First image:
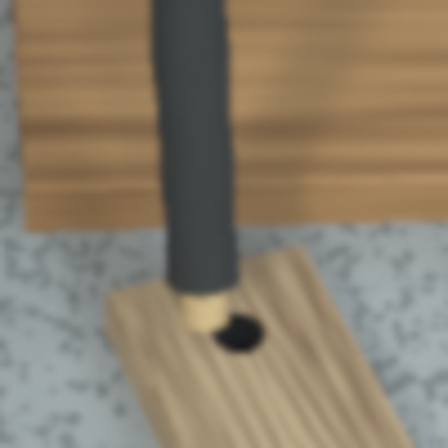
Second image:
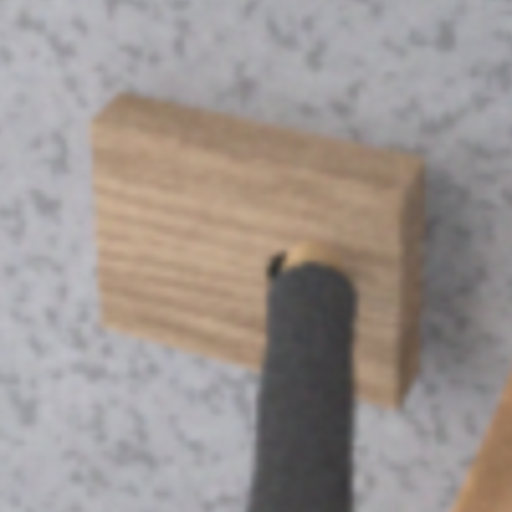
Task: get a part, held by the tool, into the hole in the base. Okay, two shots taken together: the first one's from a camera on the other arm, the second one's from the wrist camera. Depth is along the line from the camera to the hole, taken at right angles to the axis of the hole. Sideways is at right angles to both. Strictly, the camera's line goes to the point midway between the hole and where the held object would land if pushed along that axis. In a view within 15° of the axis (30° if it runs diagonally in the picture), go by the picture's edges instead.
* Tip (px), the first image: [205, 319]
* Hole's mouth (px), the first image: [238, 333]
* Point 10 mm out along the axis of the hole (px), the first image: [245, 280]
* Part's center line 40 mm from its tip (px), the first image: [188, 19]
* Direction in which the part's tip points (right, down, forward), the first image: [0.04, 0.84, 0.55]
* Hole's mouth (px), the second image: [296, 279]
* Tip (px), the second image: [314, 262]
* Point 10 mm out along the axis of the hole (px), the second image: [258, 336]
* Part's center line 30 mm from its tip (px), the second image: [302, 481]
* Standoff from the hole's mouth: 1 mm
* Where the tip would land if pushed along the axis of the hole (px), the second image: [318, 256]
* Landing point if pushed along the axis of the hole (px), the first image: [205, 325]
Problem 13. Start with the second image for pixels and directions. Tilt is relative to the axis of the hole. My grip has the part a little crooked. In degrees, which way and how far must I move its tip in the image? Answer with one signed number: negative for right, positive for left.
-18°
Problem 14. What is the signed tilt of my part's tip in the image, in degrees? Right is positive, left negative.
-18°
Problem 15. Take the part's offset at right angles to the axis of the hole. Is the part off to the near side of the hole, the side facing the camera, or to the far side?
near
